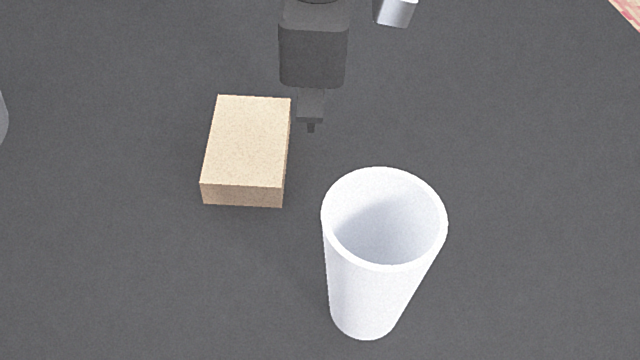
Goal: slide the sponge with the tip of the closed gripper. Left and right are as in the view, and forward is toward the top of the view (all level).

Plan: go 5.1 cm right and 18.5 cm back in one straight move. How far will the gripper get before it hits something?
About 5.8 cm
